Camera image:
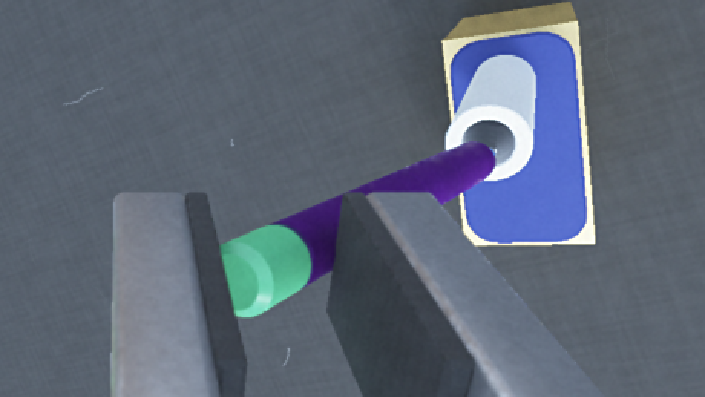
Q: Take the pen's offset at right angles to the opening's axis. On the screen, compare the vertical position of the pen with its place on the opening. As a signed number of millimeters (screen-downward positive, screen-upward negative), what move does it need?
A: +3.3 mm
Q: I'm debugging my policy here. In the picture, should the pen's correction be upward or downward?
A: Downward
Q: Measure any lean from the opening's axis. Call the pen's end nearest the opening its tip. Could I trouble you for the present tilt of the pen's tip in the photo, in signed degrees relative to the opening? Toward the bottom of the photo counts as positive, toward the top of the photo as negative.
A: +5°
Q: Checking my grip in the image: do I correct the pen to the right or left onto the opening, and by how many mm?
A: Left, 1.8 mm
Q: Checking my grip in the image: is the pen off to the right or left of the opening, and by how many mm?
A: Right, 1.8 mm
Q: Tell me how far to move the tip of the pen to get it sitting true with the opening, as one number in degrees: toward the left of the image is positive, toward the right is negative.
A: 11°
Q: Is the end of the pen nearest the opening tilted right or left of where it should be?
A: right
